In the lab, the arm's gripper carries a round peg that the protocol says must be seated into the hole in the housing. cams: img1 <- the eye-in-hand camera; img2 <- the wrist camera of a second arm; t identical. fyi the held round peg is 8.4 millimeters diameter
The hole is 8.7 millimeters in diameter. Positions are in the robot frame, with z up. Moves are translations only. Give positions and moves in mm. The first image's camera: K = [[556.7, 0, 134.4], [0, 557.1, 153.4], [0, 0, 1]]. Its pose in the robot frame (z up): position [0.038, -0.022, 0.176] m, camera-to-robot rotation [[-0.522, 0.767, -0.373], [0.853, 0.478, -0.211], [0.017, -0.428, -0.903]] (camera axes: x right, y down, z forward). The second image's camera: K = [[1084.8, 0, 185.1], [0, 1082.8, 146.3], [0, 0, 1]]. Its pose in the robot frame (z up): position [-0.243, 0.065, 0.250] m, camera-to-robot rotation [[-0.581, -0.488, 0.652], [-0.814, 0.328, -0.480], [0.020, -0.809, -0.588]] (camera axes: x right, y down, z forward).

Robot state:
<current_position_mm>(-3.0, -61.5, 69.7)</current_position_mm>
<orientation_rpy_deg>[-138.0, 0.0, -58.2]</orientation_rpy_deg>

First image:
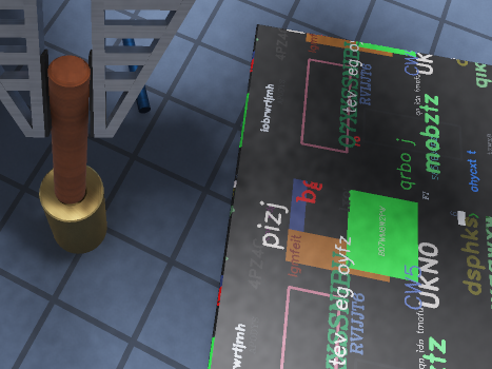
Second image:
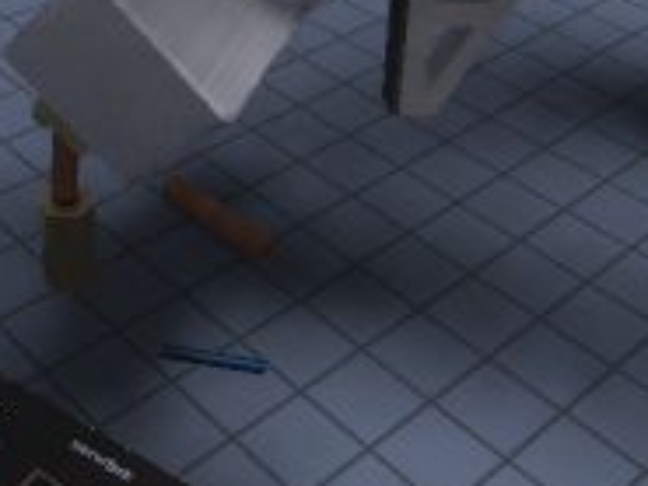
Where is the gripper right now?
(-3.0, -61.5, 69.7)

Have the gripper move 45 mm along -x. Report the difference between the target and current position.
(-45.0, 0.0, 0.0)

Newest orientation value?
[-138.0, 0.0, -58.2]
